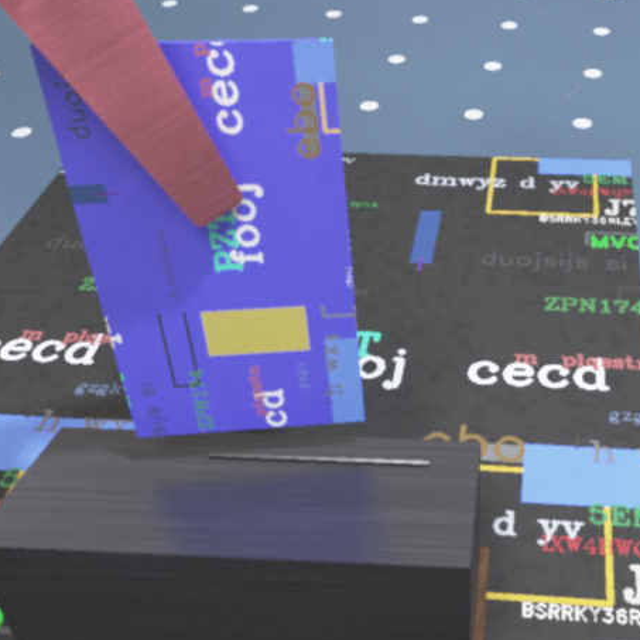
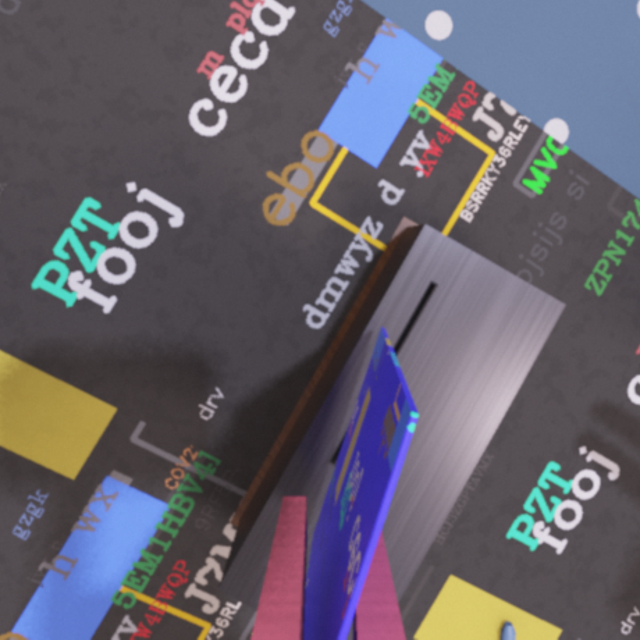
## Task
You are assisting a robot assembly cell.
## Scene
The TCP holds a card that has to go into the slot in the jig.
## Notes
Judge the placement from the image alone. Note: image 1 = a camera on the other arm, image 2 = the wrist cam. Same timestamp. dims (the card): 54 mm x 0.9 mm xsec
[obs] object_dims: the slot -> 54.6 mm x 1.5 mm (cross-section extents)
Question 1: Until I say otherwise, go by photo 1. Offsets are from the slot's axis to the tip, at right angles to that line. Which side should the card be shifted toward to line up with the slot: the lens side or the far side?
the lens side
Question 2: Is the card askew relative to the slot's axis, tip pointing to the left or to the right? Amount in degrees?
Left, 1 deg
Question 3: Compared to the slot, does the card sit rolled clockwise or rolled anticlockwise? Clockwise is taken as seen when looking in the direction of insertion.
Anticlockwise
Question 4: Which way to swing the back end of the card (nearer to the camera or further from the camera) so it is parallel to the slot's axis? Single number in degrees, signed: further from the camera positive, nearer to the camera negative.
-3
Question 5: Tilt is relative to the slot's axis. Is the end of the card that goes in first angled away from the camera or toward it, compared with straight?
toward
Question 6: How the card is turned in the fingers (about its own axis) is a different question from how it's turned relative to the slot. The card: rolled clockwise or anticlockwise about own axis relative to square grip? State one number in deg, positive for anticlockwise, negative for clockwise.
-18
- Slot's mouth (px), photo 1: (317, 460)
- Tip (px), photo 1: (253, 428)
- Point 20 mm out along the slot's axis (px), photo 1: (307, 393)
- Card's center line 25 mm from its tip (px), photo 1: (236, 336)
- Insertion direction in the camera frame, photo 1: [0.00, 0.81, 0.58]
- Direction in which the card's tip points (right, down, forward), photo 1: [0.00, 0.84, 0.54]
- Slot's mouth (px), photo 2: (383, 373)
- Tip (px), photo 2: (349, 430)
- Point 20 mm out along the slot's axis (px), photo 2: (390, 392)
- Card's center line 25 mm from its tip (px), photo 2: (348, 463)
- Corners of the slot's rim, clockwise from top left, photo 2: (430, 285), (434, 287), (335, 462), (330, 459)
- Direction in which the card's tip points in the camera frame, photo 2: [0.03, 0.05, 1.00]
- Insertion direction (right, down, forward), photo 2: [-0.01, 0.02, 1.00]
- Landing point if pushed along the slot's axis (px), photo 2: (348, 420)
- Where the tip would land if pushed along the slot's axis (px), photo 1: (258, 453)
